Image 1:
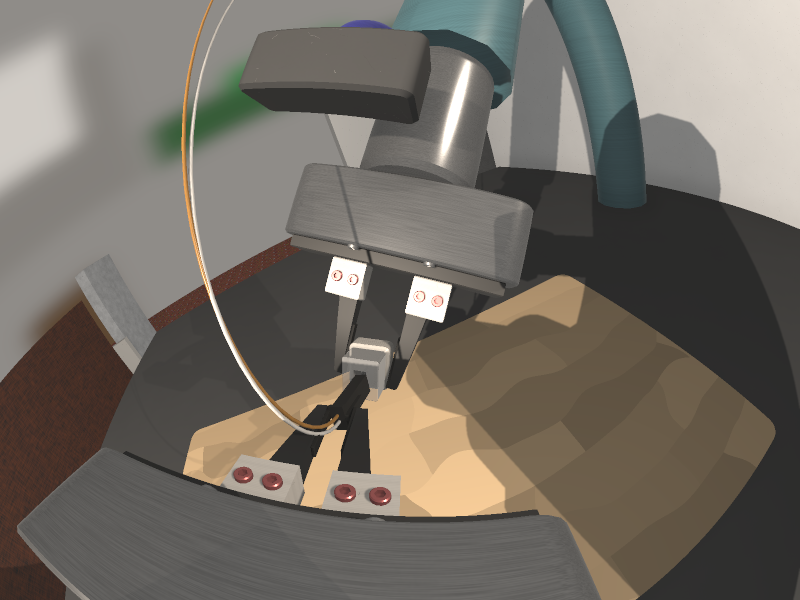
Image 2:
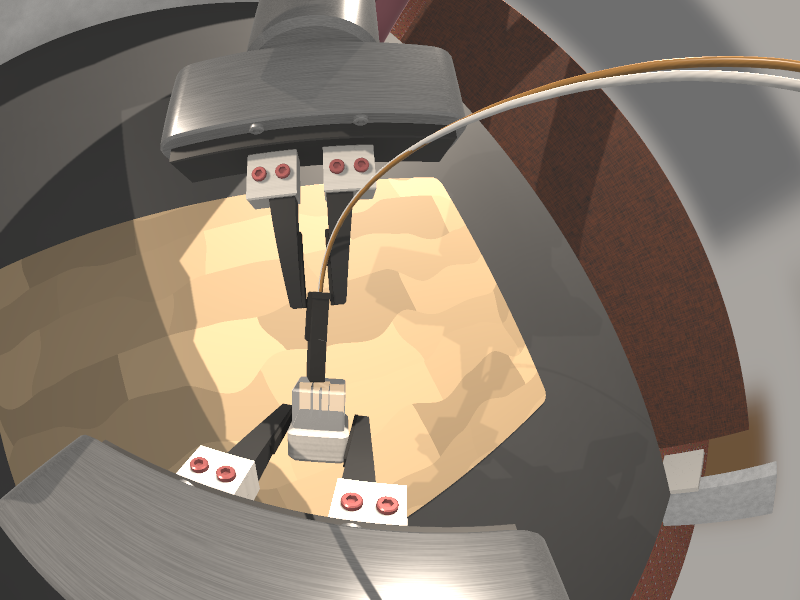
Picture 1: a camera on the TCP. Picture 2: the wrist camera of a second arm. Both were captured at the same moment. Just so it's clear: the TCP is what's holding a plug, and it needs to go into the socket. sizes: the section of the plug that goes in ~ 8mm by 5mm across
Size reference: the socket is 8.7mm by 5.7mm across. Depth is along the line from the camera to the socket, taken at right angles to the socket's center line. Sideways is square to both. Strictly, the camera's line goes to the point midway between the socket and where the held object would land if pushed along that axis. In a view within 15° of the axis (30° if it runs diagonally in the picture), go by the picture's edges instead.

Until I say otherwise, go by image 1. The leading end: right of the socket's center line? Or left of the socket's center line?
right

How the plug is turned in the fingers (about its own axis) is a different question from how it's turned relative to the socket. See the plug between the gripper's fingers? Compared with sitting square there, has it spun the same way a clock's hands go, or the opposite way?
It has spun the opposite way to a clock's hands, by 13°.

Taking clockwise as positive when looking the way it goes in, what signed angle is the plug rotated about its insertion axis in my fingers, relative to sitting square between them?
-13°

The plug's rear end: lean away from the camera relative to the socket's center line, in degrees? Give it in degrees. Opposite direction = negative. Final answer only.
0
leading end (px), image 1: (363, 382)
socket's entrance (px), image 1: (359, 380)
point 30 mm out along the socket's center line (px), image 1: (333, 416)
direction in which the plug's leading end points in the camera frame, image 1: [0.20, -0.21, 0.96]
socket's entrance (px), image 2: (320, 384)
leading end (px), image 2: (315, 379)
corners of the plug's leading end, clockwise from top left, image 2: (306, 376), (320, 376), (324, 382), (309, 382)
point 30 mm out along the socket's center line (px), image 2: (325, 292)
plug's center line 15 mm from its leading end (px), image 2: (317, 334)
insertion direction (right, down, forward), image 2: [-0.07, 1.00, -0.03]
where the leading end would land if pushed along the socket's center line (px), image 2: (315, 383)
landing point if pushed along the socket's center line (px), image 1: (363, 381)
